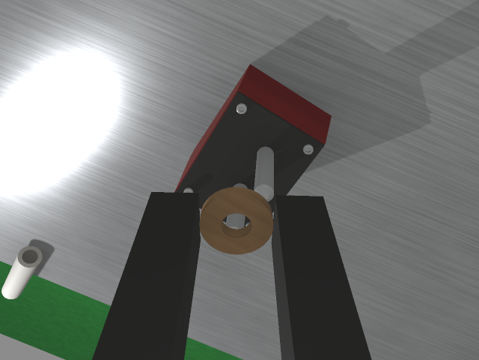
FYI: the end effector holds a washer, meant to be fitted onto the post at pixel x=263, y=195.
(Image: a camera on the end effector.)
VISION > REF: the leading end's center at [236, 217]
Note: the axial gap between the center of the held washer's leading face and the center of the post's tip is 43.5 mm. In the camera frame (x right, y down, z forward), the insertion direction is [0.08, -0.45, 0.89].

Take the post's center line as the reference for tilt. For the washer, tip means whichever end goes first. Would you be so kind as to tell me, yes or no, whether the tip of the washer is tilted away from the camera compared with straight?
No
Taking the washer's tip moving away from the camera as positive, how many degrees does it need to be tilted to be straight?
4°
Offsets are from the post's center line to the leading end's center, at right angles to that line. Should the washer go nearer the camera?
No
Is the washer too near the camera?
Yes
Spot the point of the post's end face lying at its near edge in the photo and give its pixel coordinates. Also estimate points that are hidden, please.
[264, 191]
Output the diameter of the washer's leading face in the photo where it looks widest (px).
72
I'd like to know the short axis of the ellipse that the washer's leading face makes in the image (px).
58
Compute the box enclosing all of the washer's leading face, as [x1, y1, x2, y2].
[200, 186, 272, 245]
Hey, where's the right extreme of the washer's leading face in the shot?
[272, 218]
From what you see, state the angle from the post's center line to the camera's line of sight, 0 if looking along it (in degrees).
29
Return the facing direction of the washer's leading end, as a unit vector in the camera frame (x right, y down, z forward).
[0.01, -0.51, 0.86]
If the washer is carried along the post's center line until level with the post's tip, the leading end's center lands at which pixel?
[245, 156]
